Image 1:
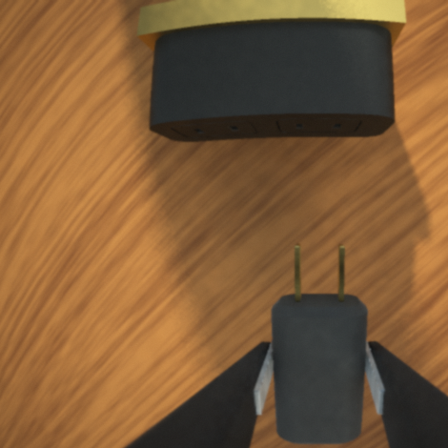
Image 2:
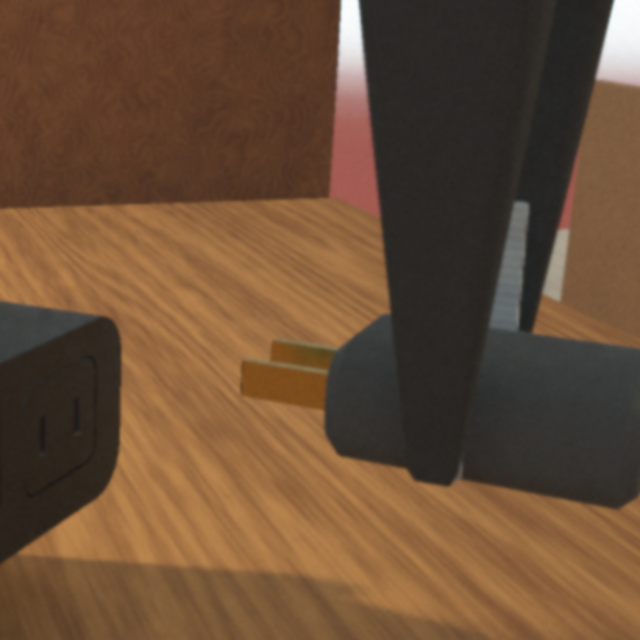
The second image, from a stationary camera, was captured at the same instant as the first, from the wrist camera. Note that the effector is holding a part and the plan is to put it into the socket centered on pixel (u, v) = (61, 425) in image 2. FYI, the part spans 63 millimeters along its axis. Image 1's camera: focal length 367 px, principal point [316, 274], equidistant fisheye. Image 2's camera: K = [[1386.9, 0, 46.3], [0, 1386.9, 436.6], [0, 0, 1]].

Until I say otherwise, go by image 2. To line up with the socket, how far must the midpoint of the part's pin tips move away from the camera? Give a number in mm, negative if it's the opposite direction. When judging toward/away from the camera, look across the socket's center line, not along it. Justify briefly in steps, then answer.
Image 2: tip at [256, 366], socket at [61, 425]
Image 1: tip at [319, 244], socket at [318, 126]
Let g be the gap along the axis, d the offset away from image 2's camera, and s the offset downward in image 2
s ≈ -16.4 mm
In image 2 it looks 30.7 mm out along the axis: 0.88 g + 0.47 d + 0.02 s = 30.7
In image 1 it looks 0.2 mm across the axis (right is positive): 0.93 d - 0.36 s = 0.2
Solving: g = 38.5 mm, d = -6.1 mm
=> 6.1
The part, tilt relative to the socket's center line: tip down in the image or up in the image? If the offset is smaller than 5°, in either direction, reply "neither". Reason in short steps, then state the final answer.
Tip at [256, 366]
50 mm back along its center line: [562, 416]
If it were straight, that would be at [563, 414]
The difference has a component of 2.3 px down in the image
At about 6.58 px/mm, that's 2.3 / 6.58 = 0.3 mm
Its back end leans asin(0.3 / 50) = 0° that way
=> neither
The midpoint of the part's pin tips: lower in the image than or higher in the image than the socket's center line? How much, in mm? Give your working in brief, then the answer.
Tip at [256, 366], socket at [61, 425]
Gap along the axis ≈ 38.4 mm
Pushed straight in, it lands at [60, 335]
Its miss has a component of 88.6 px up in the image
Scale that way ≈ 5.4 px/mm
Offset = 88.6 / 5.4 = 16.4 mm
=> Higher, 16.4 mm
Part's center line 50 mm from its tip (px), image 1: [319, 398]
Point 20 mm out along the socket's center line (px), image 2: [157, 443]
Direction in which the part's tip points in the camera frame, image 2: [-0.86, -0.18, 0.48]
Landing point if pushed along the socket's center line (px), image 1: [318, 113]
